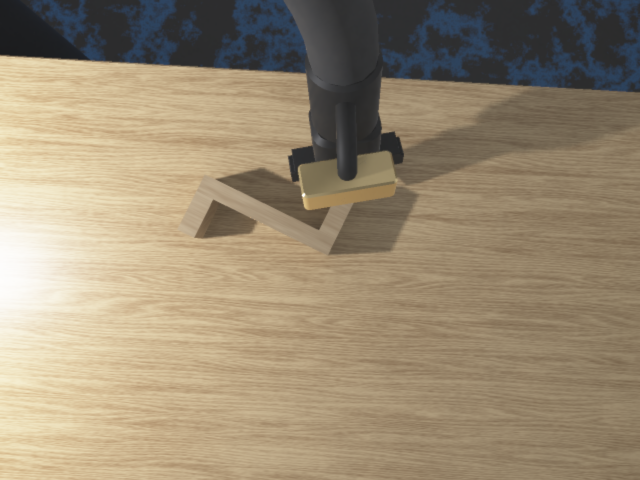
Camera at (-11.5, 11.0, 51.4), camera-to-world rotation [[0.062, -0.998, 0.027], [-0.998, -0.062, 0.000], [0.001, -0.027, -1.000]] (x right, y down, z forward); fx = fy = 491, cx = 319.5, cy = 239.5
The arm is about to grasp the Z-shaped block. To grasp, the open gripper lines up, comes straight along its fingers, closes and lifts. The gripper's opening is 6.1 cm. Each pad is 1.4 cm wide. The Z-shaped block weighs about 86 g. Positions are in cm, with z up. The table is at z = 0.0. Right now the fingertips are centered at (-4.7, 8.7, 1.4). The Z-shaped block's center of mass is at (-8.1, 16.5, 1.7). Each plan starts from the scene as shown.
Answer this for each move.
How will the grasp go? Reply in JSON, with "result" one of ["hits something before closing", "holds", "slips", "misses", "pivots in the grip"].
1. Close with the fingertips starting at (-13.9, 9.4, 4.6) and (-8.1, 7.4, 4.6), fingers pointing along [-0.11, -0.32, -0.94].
{"result": "misses"}
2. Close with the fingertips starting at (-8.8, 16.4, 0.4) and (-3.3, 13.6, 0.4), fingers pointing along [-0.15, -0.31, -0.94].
{"result": "hits something before closing"}
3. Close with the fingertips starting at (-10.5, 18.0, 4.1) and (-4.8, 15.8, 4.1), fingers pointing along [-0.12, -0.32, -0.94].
{"result": "misses"}
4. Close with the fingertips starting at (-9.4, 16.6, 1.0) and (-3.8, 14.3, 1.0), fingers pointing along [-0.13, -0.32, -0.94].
{"result": "holds"}
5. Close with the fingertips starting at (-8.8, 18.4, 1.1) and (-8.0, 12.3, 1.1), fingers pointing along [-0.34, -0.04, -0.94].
{"result": "hits something before closing"}
